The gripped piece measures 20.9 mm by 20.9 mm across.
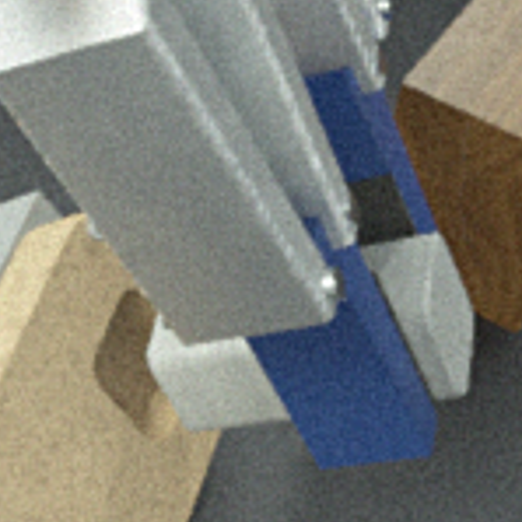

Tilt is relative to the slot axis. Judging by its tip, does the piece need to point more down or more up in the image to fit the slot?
down
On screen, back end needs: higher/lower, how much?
Higher, 3.4°
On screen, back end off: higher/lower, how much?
Lower, 3.4°
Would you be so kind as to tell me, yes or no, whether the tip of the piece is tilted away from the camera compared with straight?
No
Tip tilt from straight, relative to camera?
12.7° toward the camera.
